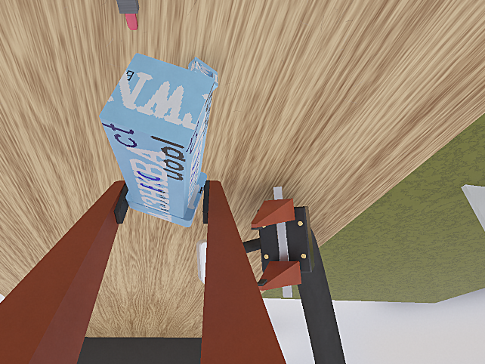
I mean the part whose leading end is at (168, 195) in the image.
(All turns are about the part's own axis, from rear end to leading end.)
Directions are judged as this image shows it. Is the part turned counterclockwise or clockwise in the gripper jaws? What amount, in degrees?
Clockwise, 17°
